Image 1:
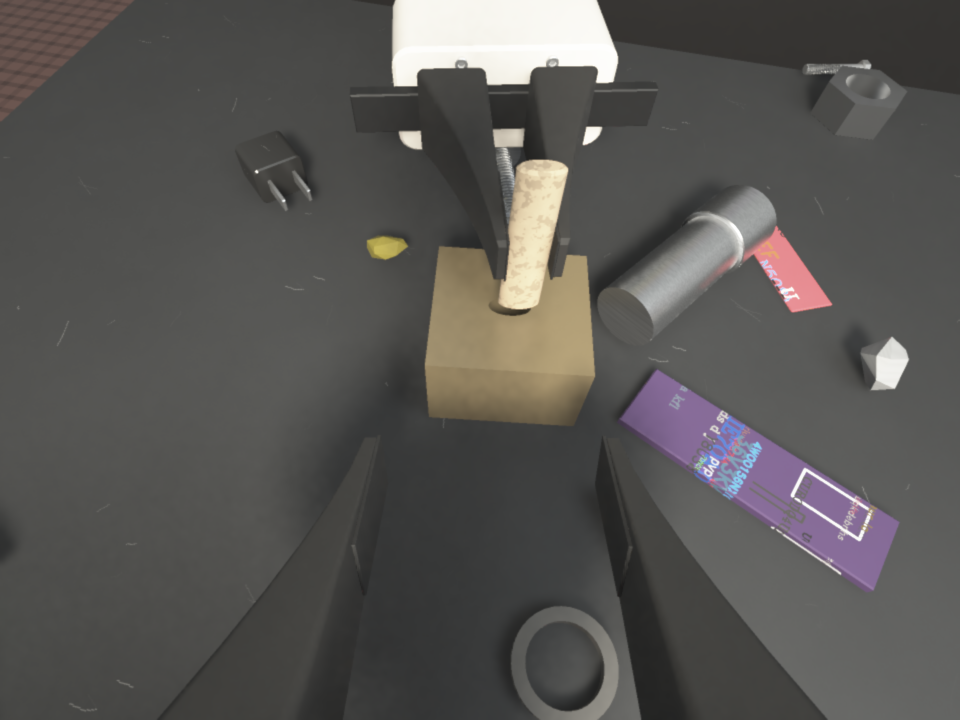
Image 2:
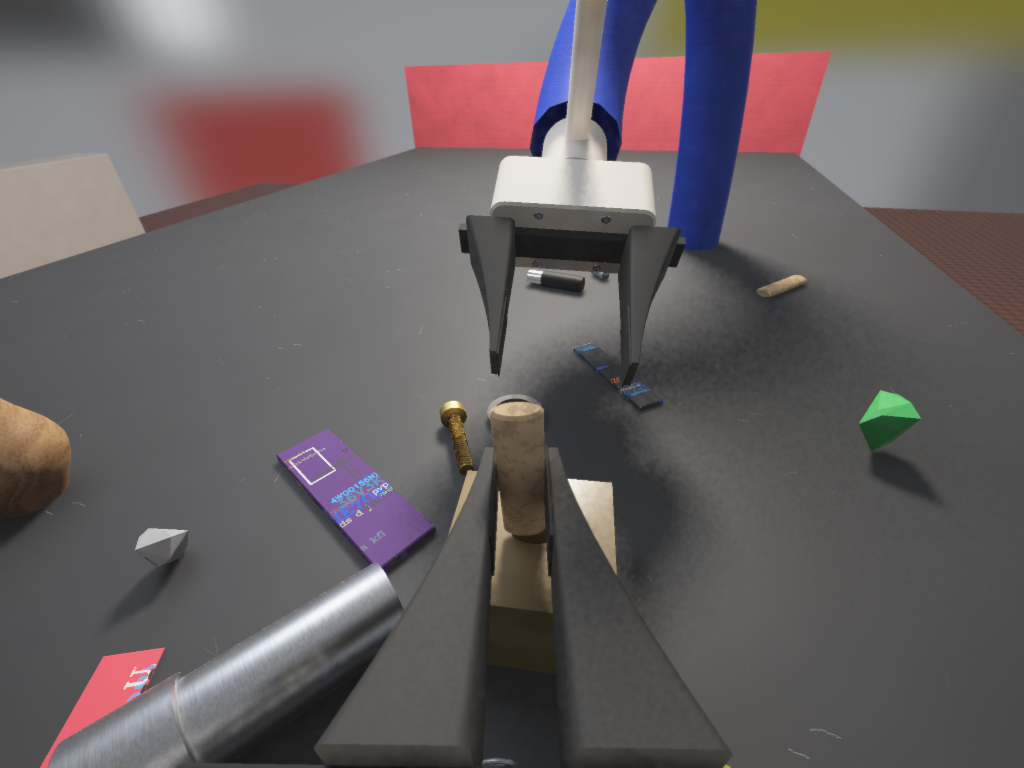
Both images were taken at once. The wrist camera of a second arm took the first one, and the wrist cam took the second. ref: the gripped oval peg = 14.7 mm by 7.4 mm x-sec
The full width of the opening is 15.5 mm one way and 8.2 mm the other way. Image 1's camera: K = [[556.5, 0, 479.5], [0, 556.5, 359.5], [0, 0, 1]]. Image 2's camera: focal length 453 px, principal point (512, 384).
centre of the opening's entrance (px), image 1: (509, 306)
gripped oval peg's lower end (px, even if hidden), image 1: (518, 303)
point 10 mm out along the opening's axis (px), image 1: (512, 289)
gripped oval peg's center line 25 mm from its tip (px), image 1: (527, 250)
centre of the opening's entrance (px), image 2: (533, 533)
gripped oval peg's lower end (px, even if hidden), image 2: (525, 527)
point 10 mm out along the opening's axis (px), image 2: (533, 514)
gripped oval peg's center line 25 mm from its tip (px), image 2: (521, 482)
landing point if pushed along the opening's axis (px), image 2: (525, 532)
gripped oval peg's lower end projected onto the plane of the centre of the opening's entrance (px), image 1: (517, 307)

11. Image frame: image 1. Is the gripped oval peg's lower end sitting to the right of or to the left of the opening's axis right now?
right

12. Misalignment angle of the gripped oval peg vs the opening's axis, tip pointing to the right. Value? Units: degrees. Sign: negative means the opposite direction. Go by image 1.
-1

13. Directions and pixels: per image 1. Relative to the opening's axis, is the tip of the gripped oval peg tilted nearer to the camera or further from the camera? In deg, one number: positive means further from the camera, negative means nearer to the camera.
-5

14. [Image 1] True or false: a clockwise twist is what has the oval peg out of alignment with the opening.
False

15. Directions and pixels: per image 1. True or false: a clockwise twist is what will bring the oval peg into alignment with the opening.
True
